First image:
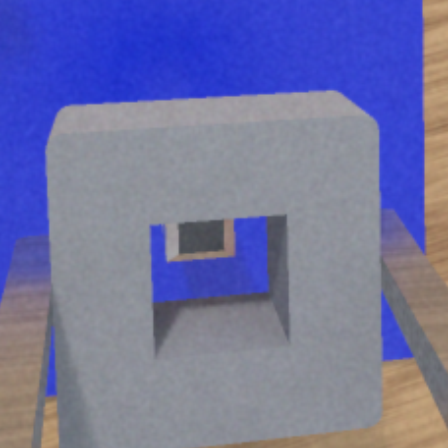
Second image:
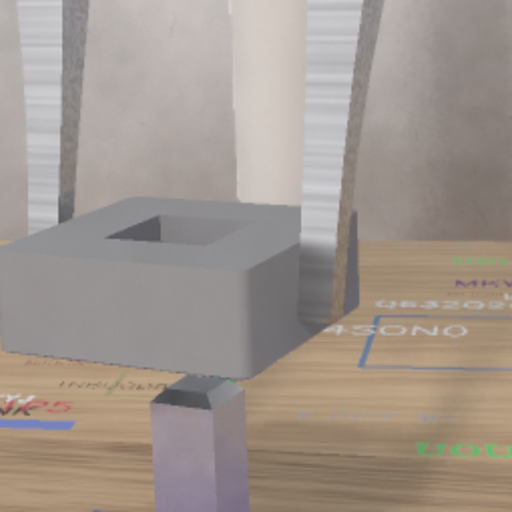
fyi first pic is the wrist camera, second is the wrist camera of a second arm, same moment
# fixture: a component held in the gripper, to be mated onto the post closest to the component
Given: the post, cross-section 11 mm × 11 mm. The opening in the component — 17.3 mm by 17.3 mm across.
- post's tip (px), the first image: (201, 230)
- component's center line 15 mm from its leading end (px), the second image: (181, 232)
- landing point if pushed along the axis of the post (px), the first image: (201, 214)
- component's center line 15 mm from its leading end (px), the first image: (220, 285)
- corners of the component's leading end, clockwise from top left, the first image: (54, 105), (345, 89), (349, 362), (67, 392)
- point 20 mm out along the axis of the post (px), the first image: (216, 287)
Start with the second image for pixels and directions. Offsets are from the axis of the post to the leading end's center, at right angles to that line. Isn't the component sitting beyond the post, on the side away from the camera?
No
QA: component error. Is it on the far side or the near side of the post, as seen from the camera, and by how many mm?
Near side, 2.1 mm
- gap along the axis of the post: 9.8 mm
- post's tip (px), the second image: (196, 383)
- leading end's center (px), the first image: (207, 239)
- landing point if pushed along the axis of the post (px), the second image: (189, 388)
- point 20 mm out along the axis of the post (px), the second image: (190, 259)
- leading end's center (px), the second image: (186, 327)
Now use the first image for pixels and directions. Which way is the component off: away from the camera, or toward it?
toward
